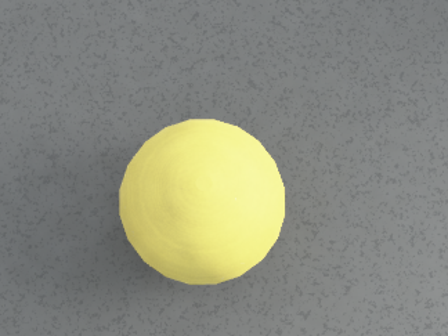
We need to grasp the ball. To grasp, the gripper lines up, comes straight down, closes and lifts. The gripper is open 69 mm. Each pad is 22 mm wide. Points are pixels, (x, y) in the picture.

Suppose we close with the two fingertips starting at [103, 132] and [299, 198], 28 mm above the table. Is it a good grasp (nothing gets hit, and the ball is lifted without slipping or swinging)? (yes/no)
yes
